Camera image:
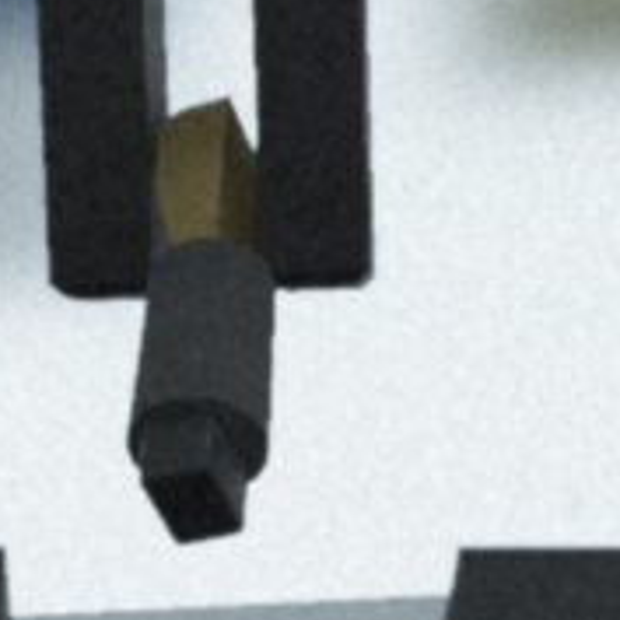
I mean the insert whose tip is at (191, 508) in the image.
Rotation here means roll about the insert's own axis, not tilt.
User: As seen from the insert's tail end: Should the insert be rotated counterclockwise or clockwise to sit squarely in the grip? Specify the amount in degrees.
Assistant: Counterclockwise, 14°
